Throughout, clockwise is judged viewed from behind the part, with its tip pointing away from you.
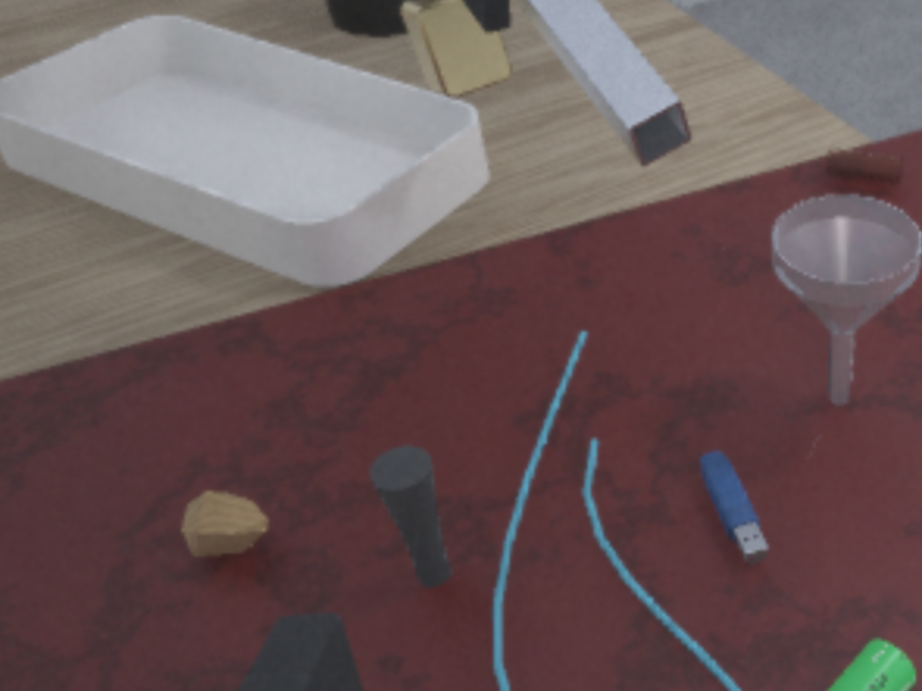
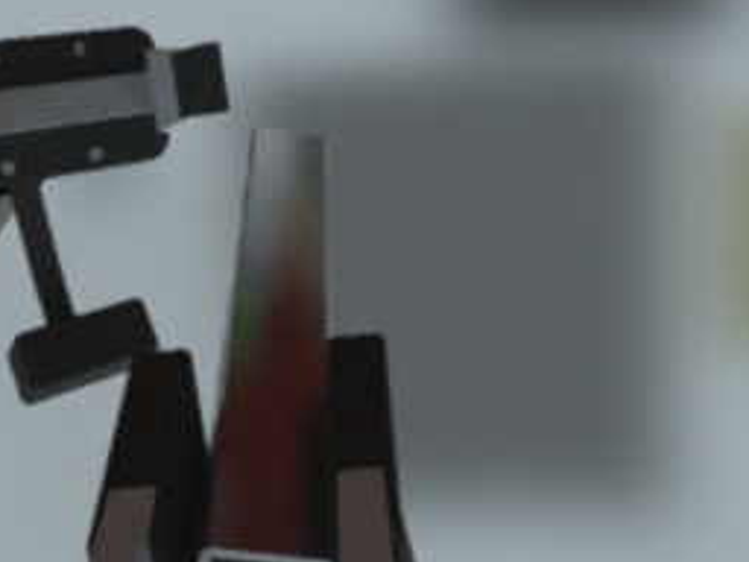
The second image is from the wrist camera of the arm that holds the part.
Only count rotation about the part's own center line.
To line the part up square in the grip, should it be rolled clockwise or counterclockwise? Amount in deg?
counterclockwise, 16°
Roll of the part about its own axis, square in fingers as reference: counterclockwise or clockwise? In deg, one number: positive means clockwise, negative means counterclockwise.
16
